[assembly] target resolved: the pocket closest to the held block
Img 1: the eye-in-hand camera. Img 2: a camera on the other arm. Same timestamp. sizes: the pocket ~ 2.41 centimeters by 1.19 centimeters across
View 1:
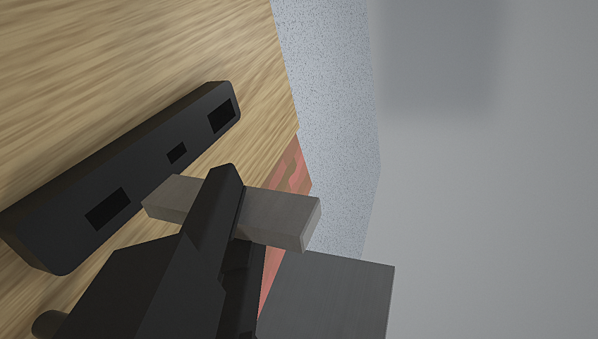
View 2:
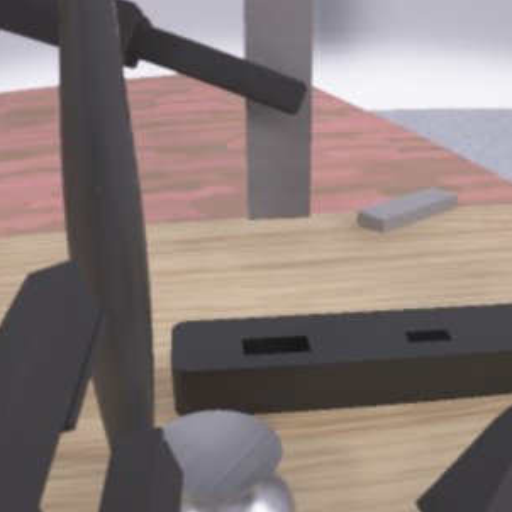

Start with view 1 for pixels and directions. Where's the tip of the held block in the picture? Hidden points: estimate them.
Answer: (160, 194)
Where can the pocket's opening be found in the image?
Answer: (109, 208)
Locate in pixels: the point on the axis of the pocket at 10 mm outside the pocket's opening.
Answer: (121, 210)
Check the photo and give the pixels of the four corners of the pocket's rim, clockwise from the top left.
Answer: (84, 215), (121, 186), (131, 202), (96, 231)
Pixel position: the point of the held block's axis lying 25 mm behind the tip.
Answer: (202, 202)
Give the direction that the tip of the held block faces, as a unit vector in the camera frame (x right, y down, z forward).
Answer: [-0.92, -0.12, 0.36]
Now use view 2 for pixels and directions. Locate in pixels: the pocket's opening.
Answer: (276, 345)
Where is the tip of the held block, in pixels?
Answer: (277, 214)
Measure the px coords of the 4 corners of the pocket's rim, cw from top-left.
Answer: (241, 339), (306, 335), (311, 351), (243, 355)
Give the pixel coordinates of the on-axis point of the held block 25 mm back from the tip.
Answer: (277, 146)
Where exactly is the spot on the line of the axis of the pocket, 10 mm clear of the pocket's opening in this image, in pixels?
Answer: (276, 320)
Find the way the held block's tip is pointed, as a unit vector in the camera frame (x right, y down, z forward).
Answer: [0.02, 0.86, 0.51]
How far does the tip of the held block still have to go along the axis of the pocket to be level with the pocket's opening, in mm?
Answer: 45 mm
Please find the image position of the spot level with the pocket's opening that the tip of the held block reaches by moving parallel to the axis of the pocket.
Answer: (277, 326)
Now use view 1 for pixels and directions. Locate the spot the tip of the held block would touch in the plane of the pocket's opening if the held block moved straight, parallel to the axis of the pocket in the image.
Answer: (99, 186)
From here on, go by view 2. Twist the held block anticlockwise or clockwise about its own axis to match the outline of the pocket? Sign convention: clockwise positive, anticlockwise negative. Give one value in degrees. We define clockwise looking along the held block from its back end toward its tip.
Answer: 0.0
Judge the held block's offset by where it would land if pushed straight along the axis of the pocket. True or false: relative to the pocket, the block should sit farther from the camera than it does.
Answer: False
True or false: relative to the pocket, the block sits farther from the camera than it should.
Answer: True
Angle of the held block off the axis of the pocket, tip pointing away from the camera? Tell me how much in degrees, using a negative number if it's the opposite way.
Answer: 3.9
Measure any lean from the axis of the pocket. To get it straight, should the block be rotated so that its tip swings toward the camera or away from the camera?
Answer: Toward the camera
